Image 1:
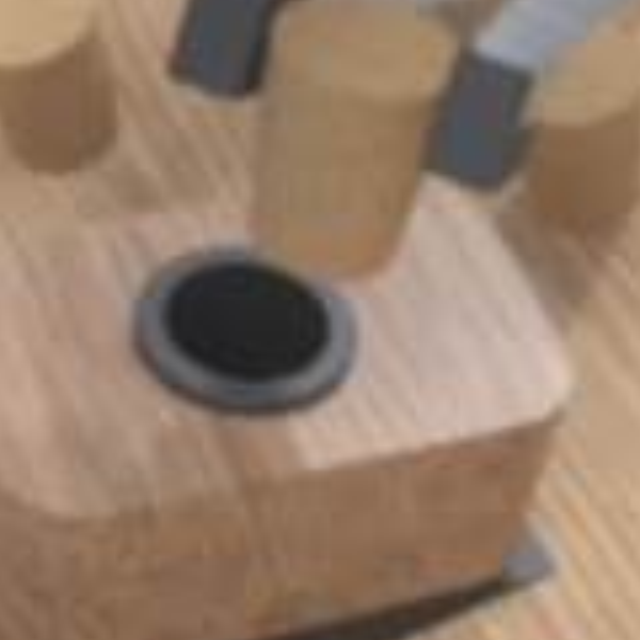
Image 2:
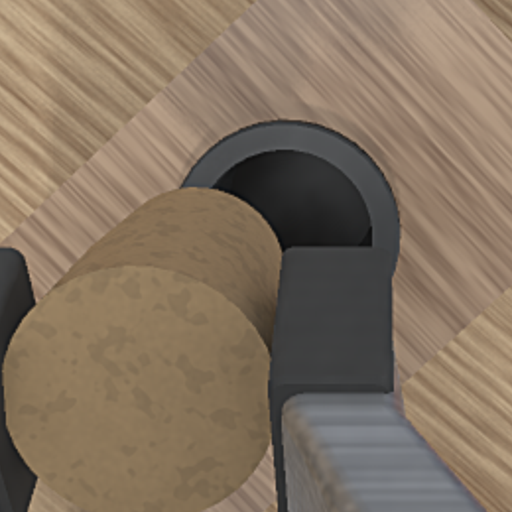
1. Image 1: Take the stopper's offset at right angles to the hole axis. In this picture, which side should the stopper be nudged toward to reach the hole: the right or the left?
It should be nudged toward the left.
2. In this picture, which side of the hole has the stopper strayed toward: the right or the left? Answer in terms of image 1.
It has strayed toward the right.
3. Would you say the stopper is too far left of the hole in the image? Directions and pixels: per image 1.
No
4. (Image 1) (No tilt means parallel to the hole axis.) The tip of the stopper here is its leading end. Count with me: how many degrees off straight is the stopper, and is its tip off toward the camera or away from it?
8 degrees, toward the camera.
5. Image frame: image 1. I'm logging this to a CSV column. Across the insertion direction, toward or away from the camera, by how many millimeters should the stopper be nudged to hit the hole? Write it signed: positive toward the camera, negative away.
-2.3
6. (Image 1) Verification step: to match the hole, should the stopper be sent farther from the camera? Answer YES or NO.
YES
